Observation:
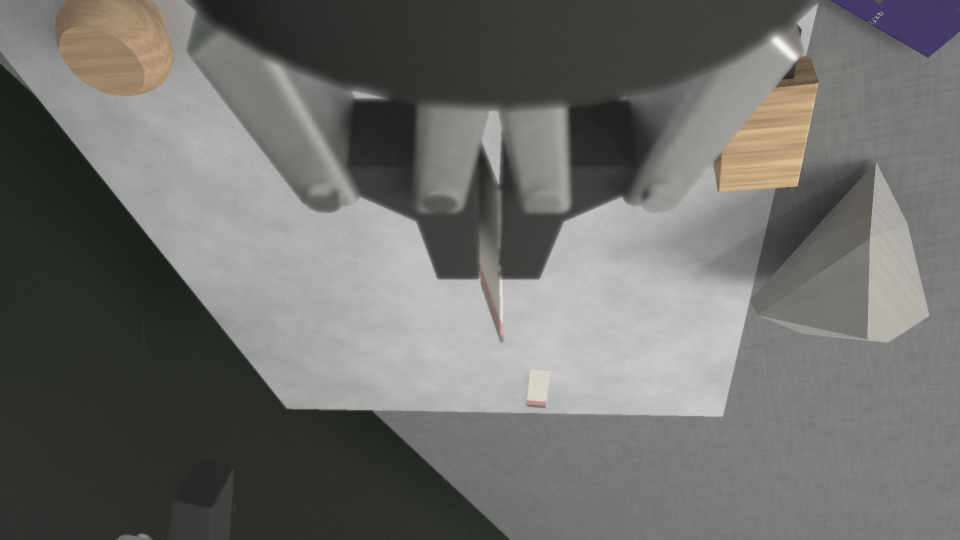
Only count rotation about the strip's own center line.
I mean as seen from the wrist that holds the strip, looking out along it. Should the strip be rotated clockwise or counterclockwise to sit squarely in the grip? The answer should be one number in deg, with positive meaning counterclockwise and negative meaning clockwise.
-17
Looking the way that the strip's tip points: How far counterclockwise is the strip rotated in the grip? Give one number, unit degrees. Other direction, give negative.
17
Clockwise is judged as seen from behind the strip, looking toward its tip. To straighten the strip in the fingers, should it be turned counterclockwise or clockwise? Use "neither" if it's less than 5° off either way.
Clockwise
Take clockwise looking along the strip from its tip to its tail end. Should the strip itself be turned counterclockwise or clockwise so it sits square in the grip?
Counterclockwise
